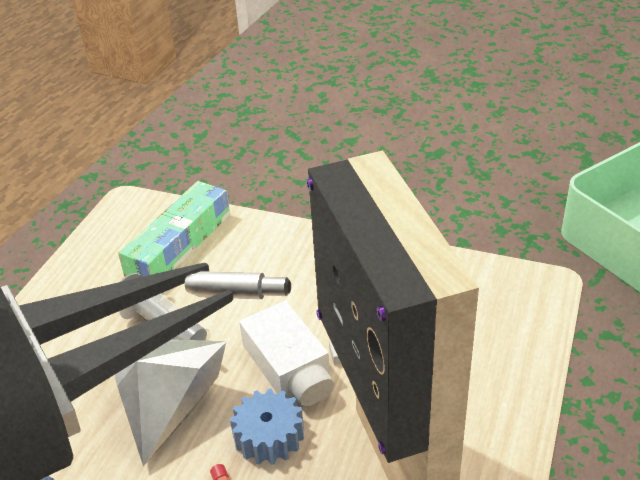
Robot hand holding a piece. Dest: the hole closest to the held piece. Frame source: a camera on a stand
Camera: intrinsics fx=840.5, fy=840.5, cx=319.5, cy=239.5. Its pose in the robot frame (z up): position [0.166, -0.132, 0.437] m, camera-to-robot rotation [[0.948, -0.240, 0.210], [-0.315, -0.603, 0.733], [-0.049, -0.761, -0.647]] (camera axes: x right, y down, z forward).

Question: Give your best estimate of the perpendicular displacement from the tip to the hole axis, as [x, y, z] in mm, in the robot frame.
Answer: [0.0, -1.0, 1.0]
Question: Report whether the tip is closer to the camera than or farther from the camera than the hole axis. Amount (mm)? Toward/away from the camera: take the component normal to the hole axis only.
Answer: Can't tell exactly from this view: probably between 4.0 mm closer and 6.0 mm farther. I'd look again from closer, or from another side.
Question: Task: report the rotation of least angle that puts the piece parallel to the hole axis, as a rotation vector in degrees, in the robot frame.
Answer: [0, 7, 30]
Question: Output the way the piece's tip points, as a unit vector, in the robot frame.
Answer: [0.86, -0.50, 0.11]
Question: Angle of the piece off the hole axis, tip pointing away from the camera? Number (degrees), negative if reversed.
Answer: -27
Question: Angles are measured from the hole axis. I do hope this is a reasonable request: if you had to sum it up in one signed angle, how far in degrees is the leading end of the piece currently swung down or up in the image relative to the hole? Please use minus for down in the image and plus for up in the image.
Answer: -16°
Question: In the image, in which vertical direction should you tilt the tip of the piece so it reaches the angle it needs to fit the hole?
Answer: Up
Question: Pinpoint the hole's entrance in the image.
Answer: (336, 274)
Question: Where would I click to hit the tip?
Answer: (289, 286)
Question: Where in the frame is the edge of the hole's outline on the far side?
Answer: (333, 275)
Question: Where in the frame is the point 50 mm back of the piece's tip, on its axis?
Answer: (193, 284)
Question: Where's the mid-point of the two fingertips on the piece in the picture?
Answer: (219, 280)
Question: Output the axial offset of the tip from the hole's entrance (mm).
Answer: 23.4 mm
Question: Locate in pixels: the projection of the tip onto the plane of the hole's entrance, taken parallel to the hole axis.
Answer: (335, 274)
